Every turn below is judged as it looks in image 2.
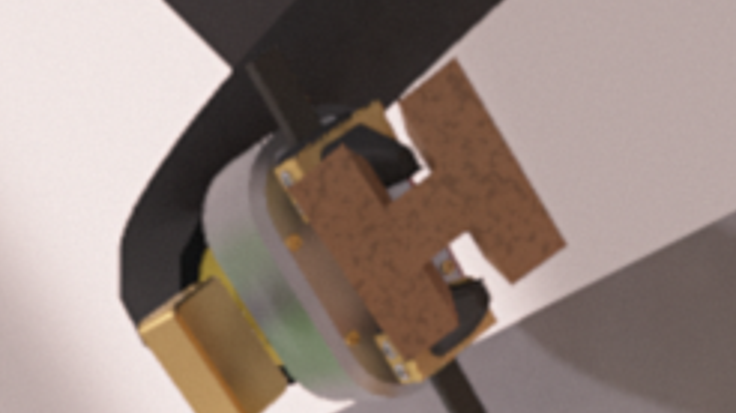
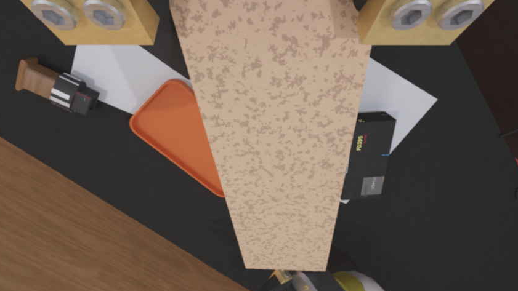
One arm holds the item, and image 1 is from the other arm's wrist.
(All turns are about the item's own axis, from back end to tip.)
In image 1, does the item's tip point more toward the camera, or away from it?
Toward

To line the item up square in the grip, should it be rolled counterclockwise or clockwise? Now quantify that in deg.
4 degrees counterclockwise
